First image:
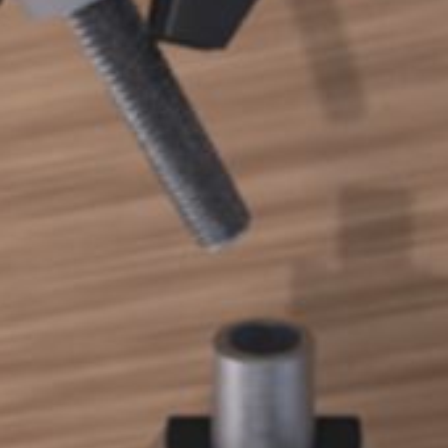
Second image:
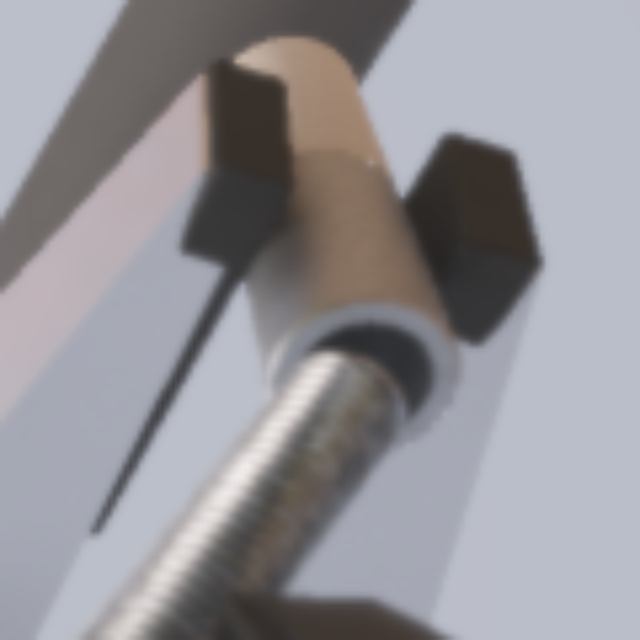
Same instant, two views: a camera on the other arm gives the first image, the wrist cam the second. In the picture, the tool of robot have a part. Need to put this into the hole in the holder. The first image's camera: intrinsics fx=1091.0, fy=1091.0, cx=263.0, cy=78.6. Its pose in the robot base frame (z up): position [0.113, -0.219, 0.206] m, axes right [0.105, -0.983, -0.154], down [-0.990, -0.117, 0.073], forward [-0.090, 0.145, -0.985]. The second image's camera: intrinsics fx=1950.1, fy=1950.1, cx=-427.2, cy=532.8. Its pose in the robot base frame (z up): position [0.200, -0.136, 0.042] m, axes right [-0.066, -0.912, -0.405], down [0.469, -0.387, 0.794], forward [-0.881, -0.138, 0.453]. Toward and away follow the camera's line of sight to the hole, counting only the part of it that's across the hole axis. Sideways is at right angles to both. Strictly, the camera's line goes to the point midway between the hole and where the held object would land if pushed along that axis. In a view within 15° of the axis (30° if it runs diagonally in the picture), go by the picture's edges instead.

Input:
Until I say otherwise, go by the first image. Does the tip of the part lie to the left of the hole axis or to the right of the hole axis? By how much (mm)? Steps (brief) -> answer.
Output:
Leading end at (224, 230), hole at (263, 338)
Gap along the axis ≈ 12.9 mm
Pushed straight in, it lands at (225, 324)
Its miss has a component of 38.2 px to the left
Scale that way ≈ 7.87 px/mm
Offset = 38.2 / 7.87 = 4.9 mm
Answer: left, 4.9 mm

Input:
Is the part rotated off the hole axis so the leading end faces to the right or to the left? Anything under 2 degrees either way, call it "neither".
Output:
right

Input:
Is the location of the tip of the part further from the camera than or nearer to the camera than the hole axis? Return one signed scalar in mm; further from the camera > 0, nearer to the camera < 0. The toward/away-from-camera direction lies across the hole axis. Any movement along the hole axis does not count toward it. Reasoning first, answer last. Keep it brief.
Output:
The first image: leading end at (224, 230), hole at (263, 338)
The second image: leading end at (345, 401), hole at (363, 381)
Let g be the gap along the axis, d the offset away from the first image's camera, and s the offset to the right in the first image
s ≈ -4.8 mm
In the first image it looks 13.3 mm out along the axis: 0.9 g + 0.43 d + 0.01 s = 13.3
In the second image it looks 1.0 mm out along the axis: 0.49 g - 0.69 d + 0.54 s = 1.0
Solving: g = 12.9 mm, d = 4.0 mm
Answer: 4.0

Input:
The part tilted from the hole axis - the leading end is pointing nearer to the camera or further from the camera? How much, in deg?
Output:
further, 17 degrees
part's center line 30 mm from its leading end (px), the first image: (115, 35)
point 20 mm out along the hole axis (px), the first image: (263, 185)
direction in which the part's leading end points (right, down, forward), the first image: [0.40, 0.80, 0.44]
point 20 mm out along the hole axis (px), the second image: (407, 531)
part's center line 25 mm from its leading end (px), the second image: (173, 627)
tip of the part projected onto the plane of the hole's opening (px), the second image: (322, 313)

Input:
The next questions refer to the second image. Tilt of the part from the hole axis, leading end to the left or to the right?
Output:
right

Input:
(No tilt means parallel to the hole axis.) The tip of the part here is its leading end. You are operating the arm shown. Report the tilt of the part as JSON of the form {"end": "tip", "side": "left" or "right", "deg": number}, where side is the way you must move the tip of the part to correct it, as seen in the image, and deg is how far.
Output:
{"end": "tip", "side": "left", "deg": 29}
